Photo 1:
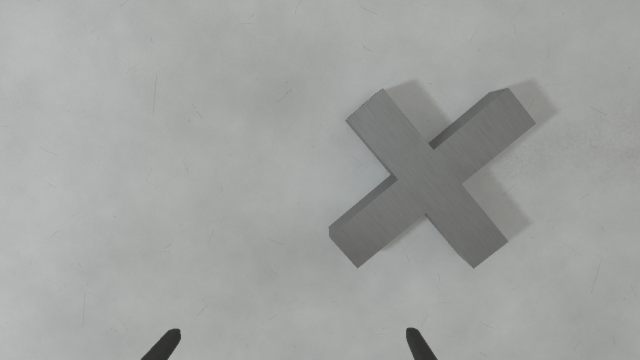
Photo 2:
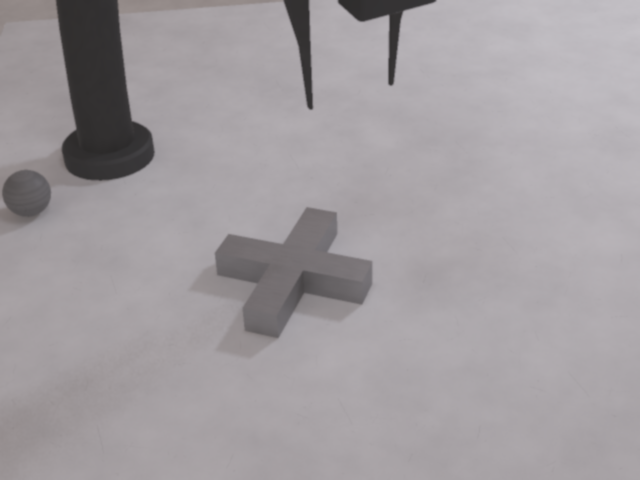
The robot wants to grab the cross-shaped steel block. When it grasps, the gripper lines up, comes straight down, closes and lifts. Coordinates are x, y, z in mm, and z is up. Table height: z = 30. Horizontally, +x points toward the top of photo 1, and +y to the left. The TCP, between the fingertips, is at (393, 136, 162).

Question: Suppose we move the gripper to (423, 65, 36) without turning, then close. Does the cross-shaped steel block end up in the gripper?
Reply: Yes.

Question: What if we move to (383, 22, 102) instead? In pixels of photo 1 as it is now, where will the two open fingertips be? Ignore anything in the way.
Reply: (459, 281) and (605, 280)

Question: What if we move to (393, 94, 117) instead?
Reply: (315, 275) and (474, 274)

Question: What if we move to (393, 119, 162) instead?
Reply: (234, 334) and (460, 333)

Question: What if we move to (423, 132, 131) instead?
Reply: (218, 216) and (398, 215)

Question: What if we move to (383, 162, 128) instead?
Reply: (153, 308) and (323, 307)

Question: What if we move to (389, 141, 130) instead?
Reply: (201, 295) and (375, 294)
